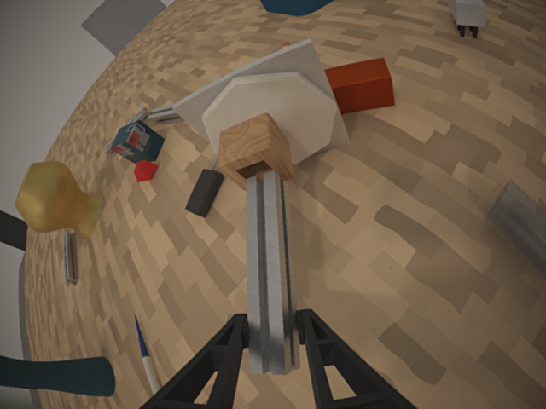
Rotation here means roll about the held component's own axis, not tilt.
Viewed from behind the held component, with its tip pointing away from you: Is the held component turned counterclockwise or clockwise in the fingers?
Counterclockwise
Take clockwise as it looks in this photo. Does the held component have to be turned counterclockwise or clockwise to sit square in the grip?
Clockwise
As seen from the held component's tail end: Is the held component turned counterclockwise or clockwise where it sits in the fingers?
Counterclockwise
